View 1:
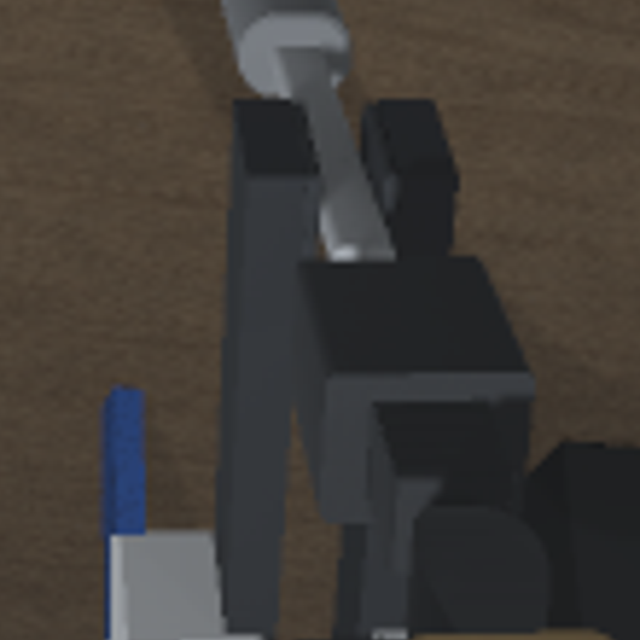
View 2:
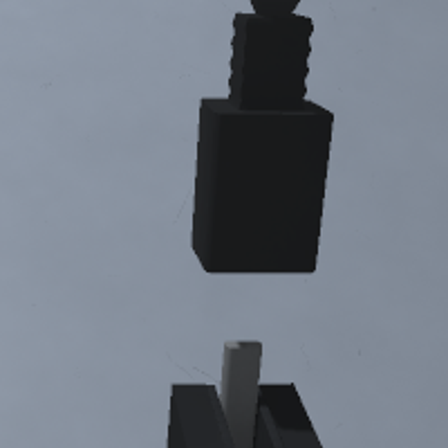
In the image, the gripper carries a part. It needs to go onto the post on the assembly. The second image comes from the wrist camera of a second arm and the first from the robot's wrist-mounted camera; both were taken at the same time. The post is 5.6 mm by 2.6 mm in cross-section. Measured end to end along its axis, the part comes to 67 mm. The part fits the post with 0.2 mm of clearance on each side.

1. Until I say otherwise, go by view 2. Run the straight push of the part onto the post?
Yes. It's lined up and straight, so slide it straight on.
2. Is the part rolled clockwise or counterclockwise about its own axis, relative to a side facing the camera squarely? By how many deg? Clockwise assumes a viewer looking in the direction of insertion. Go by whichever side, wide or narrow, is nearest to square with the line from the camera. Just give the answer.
14.0° counterclockwise
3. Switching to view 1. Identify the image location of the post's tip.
(363, 261)
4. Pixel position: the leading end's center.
(385, 326)
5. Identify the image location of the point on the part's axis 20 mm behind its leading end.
(423, 440)
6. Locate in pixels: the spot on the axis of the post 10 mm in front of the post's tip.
(379, 309)
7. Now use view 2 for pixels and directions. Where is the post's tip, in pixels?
(243, 344)
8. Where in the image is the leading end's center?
(250, 259)
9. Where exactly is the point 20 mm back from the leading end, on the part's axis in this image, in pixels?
(263, 116)
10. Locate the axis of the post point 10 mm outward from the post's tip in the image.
(249, 280)
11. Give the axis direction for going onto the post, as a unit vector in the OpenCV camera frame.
[-0.02, 0.93, 0.37]
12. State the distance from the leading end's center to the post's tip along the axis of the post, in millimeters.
13
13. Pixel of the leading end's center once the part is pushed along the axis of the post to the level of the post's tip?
(243, 344)
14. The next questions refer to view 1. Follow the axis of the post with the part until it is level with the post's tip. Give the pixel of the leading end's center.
(363, 261)
